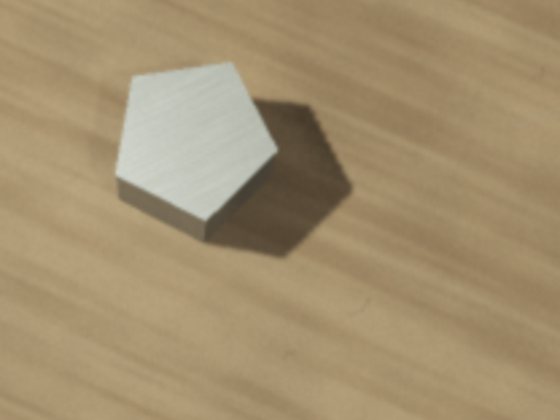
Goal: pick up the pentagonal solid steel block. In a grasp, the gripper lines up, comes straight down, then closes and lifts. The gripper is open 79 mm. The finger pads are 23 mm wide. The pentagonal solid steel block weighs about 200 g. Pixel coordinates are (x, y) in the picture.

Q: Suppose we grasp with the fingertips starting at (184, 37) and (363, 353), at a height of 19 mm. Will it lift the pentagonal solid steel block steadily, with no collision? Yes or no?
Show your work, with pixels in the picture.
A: Way in: clear.
The fingers overlap it by 14 mm from their tips.
Width at the pads: 29 mm
Once gripped, the pads press on it about 20° from head-on.
Weight: about 200 g
Center of mass: (191, 151), 9 mm horizontally from the middle of where it's gripped
The pads can hold that.
Answer: Yes
